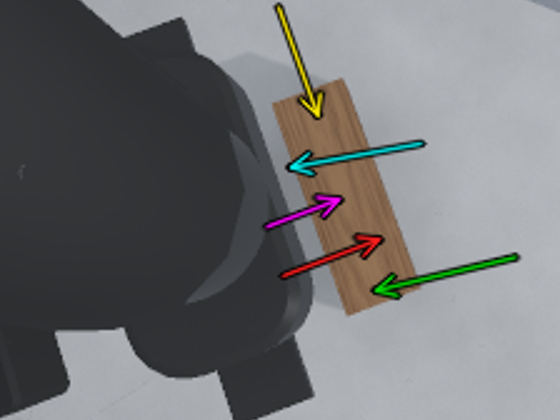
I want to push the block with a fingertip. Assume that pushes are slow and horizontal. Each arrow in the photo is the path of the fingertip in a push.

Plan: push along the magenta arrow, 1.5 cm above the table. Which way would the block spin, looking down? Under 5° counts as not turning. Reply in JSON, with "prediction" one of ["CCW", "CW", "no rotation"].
{"prediction": "no rotation"}
